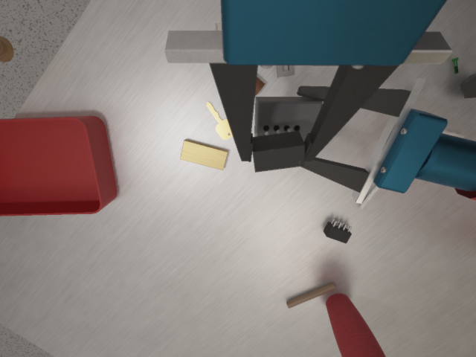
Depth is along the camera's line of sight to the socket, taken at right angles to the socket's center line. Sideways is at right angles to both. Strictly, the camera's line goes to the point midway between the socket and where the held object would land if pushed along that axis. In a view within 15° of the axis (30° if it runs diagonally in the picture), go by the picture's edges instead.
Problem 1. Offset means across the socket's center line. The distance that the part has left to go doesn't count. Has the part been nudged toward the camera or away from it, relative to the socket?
Toward it
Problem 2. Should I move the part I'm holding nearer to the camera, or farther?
I should move it farther.
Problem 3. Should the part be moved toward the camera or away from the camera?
away from the camera
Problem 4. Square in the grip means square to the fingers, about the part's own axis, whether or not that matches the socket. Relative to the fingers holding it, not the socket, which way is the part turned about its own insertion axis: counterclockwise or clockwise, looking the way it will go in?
Counterclockwise
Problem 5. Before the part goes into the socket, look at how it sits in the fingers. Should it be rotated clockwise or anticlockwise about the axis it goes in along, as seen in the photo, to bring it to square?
It should be rotated clockwise.
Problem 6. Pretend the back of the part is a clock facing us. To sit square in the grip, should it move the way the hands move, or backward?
It should move the way the hands move, 8°.
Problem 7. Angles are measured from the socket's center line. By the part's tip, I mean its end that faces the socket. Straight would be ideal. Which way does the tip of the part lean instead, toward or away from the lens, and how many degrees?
Toward the lens, 13°
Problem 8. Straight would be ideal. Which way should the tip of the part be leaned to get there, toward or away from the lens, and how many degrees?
Away from the lens, 13°
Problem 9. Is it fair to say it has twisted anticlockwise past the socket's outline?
Yes
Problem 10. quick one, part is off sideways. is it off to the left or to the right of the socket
to the left
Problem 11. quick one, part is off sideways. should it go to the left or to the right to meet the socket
to the right
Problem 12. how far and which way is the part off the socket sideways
6.8 mm left
